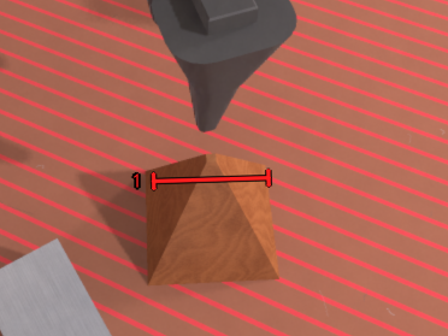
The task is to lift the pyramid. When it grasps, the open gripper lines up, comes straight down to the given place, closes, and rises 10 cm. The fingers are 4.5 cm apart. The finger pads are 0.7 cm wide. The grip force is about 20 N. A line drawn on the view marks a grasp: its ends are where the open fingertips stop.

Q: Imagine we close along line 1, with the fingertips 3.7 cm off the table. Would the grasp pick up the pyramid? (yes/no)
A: yes
